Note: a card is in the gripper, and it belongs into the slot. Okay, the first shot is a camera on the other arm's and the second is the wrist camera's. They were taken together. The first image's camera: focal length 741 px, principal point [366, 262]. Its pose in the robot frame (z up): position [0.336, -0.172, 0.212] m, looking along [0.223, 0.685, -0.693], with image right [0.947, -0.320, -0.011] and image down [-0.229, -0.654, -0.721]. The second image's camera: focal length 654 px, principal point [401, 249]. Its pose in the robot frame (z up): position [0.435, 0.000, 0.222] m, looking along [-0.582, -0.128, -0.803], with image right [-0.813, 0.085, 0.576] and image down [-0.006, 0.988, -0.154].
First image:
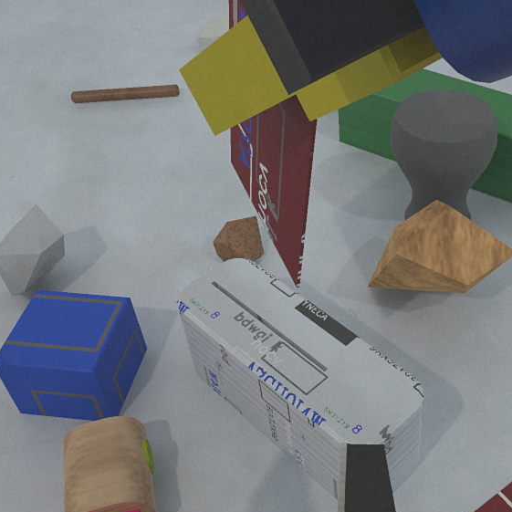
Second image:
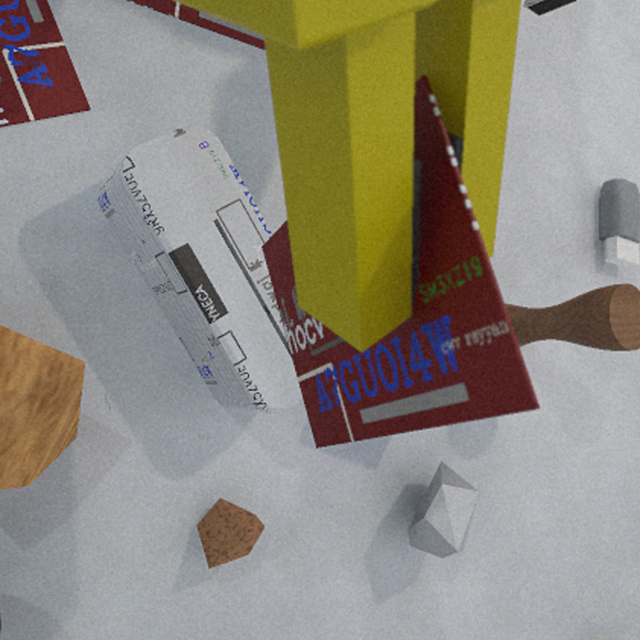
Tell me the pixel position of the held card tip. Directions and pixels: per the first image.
[263, 221]

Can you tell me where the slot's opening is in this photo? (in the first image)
[266, 323]

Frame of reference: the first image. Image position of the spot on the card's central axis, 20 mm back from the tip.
[264, 174]

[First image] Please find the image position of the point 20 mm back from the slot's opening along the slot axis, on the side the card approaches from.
[259, 279]

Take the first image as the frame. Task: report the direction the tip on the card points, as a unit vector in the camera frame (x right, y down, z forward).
[-0.13, 0.62, 0.77]

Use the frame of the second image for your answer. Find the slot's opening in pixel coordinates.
[260, 299]

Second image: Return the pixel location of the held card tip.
[289, 344]

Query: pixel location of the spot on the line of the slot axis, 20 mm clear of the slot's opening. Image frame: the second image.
[289, 292]

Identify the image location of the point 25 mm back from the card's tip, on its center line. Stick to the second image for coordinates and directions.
[326, 322]

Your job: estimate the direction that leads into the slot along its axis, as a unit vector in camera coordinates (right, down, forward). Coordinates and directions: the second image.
[-0.58, 0.15, 0.80]

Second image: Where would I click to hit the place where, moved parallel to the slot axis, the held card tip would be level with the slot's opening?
[245, 347]

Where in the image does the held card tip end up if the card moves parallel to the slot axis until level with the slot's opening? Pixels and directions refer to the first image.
[272, 288]

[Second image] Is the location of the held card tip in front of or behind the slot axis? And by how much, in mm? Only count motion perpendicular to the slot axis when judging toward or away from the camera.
7 mm in front

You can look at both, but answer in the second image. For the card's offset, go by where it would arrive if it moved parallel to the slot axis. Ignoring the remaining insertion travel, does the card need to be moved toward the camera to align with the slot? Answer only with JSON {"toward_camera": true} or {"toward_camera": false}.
{"toward_camera": false}

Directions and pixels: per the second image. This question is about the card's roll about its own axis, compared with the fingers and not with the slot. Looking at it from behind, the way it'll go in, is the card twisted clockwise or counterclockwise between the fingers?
clockwise

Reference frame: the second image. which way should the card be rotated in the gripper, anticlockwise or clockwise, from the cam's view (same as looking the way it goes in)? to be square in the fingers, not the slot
anticlockwise

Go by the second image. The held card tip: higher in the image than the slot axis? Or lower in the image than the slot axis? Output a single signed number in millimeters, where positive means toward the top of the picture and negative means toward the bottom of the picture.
-14

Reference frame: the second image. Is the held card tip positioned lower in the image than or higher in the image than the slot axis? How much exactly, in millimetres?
14 mm lower

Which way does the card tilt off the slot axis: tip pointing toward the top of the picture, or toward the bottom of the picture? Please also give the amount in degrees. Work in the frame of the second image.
10.0° down

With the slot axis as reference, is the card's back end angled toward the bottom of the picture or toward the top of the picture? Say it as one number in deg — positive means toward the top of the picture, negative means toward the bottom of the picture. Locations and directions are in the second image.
10.0

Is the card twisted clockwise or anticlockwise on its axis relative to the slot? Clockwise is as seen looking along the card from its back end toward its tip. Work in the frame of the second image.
Clockwise

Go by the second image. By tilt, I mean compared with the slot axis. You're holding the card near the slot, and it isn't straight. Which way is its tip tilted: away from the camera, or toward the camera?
away

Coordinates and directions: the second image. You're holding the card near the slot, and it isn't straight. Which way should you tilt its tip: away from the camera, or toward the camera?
toward
